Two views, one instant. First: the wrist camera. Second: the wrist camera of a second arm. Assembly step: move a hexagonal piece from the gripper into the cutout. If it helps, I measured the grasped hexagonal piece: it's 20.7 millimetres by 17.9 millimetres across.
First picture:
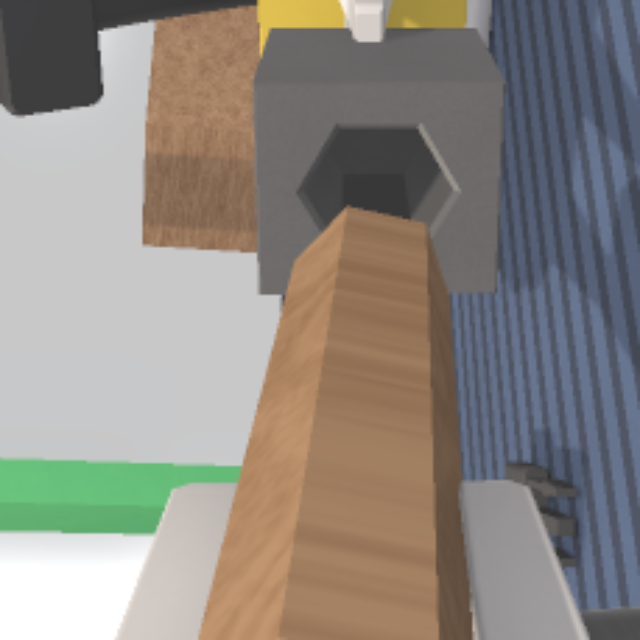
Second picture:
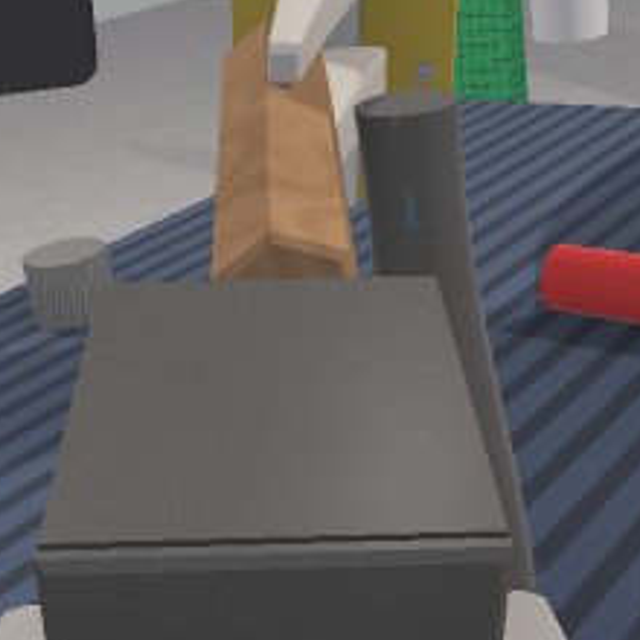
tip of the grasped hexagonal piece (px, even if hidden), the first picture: [372, 274]
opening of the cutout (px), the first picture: [378, 192]
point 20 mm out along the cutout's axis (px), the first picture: [382, 241]
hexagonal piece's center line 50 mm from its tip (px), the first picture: [353, 495]
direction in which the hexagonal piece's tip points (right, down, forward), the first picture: [0.04, -0.31, 0.95]
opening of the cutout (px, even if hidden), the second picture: [271, 428]
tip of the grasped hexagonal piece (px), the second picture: [288, 303]
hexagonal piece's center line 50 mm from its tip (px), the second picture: [280, 140]
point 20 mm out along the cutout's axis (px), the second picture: [269, 335]
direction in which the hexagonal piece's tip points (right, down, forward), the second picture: [0.04, 0.53, -0.85]
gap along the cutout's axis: 25.4 mm
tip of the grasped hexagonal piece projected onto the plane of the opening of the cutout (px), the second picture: [294, 416]
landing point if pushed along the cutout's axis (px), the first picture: [368, 208]
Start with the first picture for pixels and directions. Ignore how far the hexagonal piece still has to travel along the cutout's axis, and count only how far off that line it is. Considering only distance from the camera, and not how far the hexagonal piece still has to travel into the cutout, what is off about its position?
It is too far from the camera
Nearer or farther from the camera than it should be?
farther
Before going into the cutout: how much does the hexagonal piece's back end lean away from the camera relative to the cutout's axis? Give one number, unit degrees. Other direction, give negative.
0
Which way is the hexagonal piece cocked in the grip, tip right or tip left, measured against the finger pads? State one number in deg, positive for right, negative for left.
3
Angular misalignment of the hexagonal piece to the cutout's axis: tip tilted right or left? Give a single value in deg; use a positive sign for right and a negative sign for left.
3
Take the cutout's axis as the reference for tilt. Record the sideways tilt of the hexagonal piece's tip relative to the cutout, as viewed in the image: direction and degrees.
Right, 3°
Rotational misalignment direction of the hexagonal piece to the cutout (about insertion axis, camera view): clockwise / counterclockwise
clockwise
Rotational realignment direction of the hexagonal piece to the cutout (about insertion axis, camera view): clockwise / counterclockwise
counterclockwise
